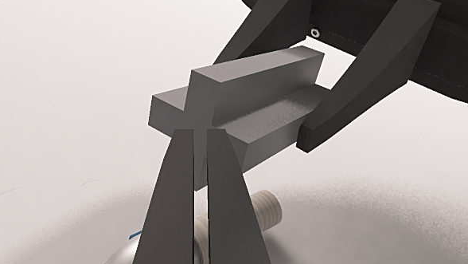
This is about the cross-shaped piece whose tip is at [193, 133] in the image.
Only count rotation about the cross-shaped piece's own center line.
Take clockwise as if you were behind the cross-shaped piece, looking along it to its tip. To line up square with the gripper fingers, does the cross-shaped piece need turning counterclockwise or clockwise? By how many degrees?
4° counterclockwise
